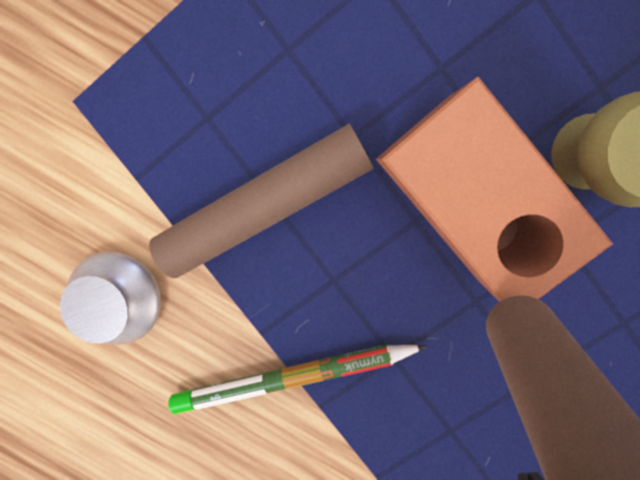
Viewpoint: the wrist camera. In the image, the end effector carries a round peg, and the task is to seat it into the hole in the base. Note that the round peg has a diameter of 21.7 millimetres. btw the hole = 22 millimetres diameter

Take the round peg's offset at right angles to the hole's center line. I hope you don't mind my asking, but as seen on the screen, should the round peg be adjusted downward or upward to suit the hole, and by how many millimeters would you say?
Upward, 25.0 mm

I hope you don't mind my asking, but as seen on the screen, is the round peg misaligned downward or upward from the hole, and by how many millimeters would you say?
Downward, 25.0 mm

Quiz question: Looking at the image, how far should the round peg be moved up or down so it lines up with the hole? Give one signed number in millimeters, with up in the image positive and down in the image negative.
+25.0 mm

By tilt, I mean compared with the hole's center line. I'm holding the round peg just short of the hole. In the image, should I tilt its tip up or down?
Down

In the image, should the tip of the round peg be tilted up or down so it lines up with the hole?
down

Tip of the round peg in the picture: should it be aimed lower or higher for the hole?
lower

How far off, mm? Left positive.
4.9 mm

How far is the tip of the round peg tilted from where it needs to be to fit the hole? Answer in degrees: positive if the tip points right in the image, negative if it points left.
+6°
